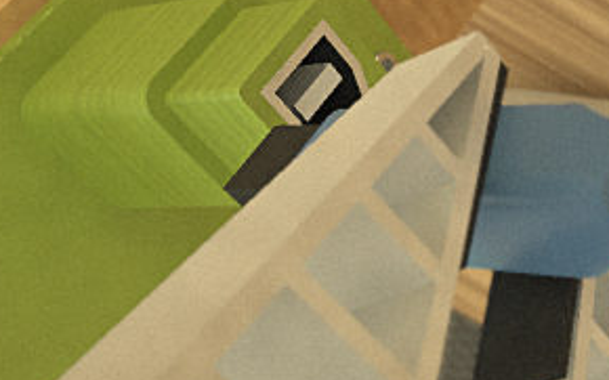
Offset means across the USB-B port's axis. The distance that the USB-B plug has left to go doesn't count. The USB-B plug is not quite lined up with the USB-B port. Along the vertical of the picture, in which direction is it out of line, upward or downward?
Downward

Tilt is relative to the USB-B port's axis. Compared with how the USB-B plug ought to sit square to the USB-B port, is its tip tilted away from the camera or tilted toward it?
Away from the camera

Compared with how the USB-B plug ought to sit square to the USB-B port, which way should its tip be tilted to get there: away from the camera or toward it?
Toward it

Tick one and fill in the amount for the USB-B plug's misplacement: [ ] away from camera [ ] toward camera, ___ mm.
Toward camera, 9.2 mm

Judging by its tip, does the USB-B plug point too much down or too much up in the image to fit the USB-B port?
up

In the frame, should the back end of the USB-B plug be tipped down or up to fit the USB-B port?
up

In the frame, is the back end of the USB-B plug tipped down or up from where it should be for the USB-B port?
down
